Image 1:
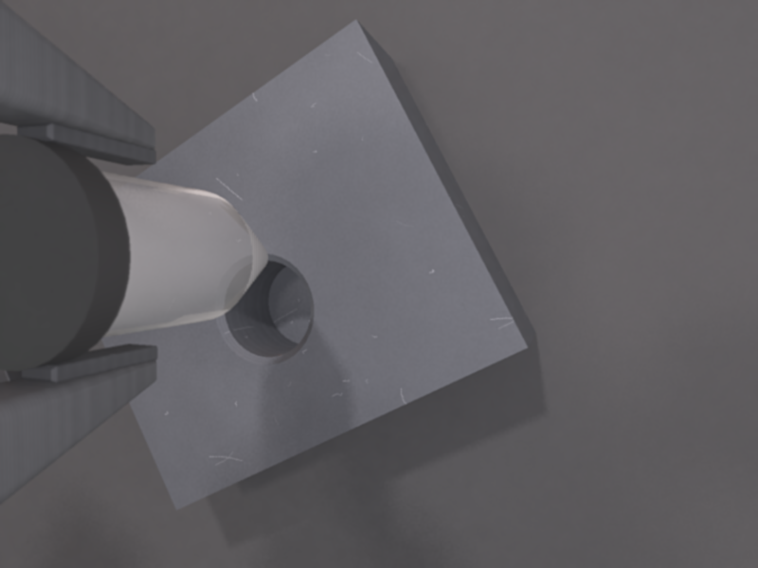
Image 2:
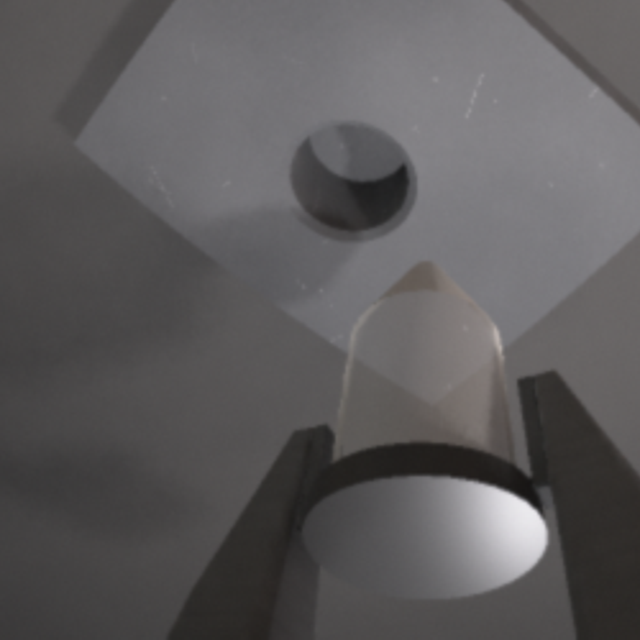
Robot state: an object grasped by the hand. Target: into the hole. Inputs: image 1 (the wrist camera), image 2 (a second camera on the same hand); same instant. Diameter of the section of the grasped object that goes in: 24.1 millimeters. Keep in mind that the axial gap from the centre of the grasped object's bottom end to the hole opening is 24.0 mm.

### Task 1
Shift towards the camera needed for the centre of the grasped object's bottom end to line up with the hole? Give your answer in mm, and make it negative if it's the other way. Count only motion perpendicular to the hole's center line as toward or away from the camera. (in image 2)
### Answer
+4.0
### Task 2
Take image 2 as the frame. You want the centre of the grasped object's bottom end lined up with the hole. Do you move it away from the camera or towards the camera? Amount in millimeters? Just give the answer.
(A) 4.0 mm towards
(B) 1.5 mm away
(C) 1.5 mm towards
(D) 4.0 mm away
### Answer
A
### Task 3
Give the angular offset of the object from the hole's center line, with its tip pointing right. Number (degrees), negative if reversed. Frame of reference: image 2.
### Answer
0.0
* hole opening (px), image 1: (262, 309)
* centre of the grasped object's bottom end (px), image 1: (255, 257)
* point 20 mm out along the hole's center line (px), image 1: (219, 316)
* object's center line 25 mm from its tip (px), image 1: (183, 256)
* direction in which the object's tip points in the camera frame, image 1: [0.32, -0.05, 0.95]
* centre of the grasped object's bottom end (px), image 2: (426, 274)
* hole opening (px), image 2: (348, 183)
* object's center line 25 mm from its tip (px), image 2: (425, 362)
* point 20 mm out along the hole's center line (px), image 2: (336, 232)
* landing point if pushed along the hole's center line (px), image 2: (427, 211)
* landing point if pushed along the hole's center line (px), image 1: (303, 257)
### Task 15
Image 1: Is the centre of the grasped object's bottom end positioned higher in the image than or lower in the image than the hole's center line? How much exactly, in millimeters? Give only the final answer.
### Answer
12.6 mm higher
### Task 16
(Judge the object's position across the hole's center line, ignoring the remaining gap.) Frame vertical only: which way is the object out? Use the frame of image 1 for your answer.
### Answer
Toward the top
